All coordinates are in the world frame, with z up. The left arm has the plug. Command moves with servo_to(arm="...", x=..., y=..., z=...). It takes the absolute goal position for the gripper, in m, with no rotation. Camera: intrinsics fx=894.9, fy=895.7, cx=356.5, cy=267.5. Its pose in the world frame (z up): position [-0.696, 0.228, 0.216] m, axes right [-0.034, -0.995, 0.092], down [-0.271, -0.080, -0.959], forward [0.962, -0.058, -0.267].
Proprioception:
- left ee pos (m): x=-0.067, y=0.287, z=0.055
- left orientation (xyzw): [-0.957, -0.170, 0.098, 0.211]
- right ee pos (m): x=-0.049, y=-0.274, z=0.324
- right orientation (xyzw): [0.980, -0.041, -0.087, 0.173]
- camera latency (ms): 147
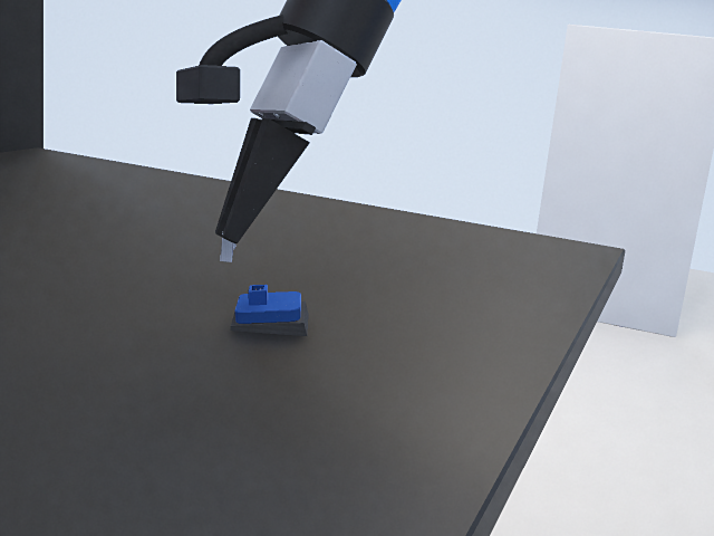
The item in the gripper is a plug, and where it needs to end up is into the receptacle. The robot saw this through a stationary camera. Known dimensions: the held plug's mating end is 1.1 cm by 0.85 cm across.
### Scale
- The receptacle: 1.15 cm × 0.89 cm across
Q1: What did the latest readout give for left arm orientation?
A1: [-0.957, -0.170, 0.098, 0.211]
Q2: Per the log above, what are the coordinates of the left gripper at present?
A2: x=-0.067, y=0.287, z=0.055
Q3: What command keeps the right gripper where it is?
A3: servo_to(arm="right", x=-0.049, y=-0.274, z=0.324)
